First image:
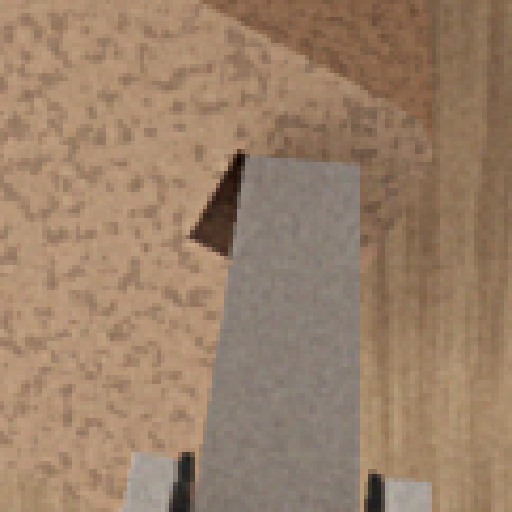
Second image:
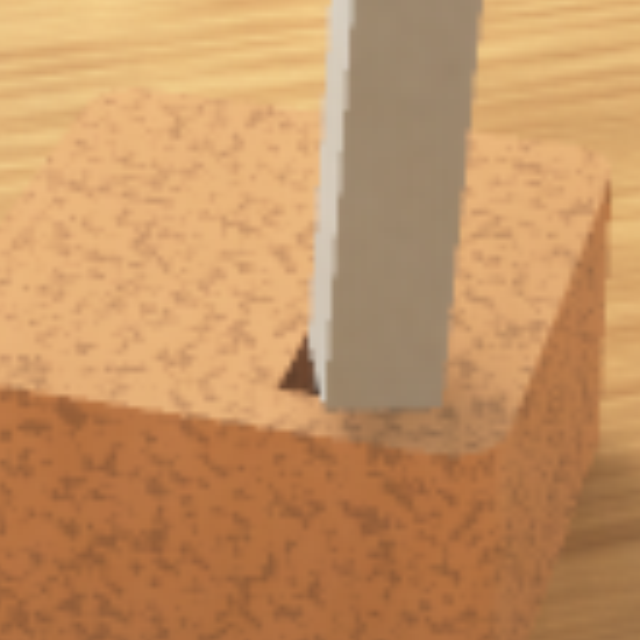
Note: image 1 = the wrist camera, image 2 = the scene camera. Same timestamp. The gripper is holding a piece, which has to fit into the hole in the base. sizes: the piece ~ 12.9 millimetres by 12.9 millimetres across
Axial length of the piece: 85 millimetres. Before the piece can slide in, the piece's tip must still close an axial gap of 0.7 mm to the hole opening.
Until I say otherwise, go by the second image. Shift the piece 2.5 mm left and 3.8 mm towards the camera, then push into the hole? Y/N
No. That move goes the wrong way. Tilt the piece's rear end 4 degrees left, pivoting on its tip. Turn it 24 degrees clockwise, as seen from its rear end. Move the piece 2.5 mm left and 3.8 mm away from the camera. Then guide it straight in.

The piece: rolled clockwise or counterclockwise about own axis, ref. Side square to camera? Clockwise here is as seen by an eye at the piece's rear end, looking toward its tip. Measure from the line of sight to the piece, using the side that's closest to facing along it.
Counterclockwise
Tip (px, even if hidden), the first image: (297, 210)
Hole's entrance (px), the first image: (261, 219)
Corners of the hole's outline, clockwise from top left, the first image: (238, 148), (338, 200), (284, 287), (186, 238)
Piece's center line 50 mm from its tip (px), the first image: (280, 429)
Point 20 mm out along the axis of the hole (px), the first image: (248, 307)
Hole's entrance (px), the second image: (350, 365)
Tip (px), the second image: (374, 379)
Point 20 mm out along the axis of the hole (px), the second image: (348, 210)
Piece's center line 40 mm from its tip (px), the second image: (400, 55)
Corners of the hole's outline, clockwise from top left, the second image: (310, 325), (423, 341), (392, 407), (276, 389)
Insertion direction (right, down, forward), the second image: [-0.01, 0.80, 0.60]
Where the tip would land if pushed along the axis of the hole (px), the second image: (374, 384)
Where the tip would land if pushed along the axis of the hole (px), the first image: (298, 207)

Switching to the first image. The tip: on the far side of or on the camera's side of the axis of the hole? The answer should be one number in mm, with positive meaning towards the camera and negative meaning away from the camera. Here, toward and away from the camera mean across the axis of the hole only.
2.1

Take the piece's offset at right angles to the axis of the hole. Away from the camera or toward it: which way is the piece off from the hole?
toward

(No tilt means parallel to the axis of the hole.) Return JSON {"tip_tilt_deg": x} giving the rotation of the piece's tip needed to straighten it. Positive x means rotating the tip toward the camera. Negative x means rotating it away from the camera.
{"tip_tilt_deg": 4}
